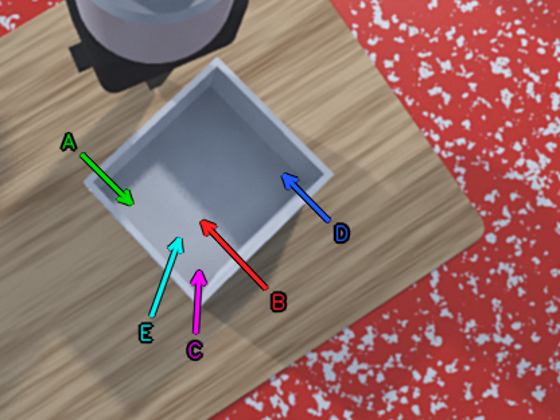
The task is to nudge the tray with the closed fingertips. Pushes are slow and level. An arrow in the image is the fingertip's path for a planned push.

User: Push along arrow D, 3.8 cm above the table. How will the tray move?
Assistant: It slides, and turns counterclockwise by about 15° (seen from above).
